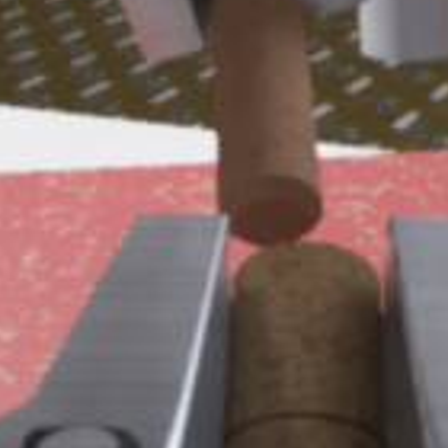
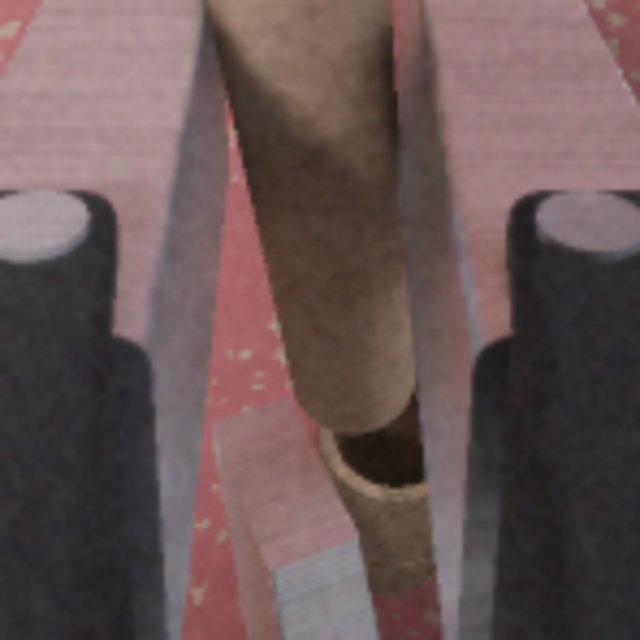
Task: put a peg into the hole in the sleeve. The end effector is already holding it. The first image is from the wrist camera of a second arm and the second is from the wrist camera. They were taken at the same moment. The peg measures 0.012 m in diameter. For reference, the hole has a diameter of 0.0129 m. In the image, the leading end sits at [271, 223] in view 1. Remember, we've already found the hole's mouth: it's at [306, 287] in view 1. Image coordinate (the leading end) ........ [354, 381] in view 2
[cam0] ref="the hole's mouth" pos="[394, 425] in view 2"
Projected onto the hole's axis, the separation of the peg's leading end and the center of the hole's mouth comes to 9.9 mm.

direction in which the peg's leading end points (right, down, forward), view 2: [0.09, 0.64, 0.76]
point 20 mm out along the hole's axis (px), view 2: [404, 335]

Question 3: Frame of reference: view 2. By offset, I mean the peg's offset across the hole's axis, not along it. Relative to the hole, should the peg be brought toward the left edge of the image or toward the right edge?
It should be brought toward the right edge.

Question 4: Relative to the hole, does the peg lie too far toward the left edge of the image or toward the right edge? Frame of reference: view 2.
It lies too far toward the left edge.
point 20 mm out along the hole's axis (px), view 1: [308, 147]
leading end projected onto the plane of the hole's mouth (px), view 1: [268, 296]
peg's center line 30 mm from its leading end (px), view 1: [259, 48]
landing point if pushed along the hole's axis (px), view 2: [352, 423]
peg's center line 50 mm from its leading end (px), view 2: [310, 76]
